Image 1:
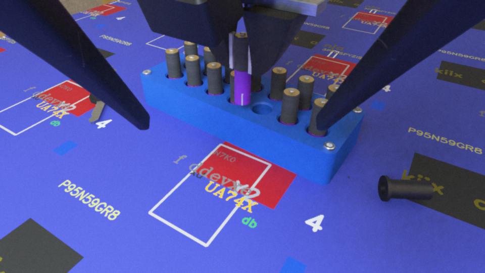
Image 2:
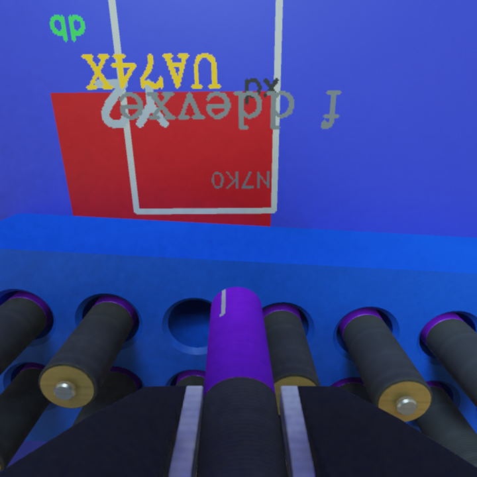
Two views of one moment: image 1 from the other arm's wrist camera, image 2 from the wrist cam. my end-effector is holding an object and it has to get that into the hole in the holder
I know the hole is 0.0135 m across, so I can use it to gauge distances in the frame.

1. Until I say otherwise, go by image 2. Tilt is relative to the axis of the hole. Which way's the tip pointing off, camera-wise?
Toward the camera.
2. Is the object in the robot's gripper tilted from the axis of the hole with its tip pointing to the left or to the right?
Left
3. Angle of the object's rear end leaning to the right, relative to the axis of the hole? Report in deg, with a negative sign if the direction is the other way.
2.5
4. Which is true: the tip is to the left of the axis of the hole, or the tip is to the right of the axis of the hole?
Right
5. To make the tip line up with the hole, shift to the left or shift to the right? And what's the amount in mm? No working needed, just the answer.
Left, 8.3 mm
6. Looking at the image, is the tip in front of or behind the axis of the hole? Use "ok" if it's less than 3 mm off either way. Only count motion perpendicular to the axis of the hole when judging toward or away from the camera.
In front
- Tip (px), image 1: (242, 101)
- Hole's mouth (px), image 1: (262, 108)
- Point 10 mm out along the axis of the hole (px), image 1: (262, 95)
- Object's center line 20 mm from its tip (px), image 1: (242, 73)
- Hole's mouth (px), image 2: (195, 327)
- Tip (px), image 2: (236, 307)
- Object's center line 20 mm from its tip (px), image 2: (239, 385)
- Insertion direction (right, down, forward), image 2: [0.00, -0.33, 0.94]
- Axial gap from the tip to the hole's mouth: 6.5 mm
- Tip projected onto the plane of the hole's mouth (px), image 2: (236, 292)
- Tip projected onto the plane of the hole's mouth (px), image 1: (242, 110)
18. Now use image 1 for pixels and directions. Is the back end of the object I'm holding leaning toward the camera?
No.
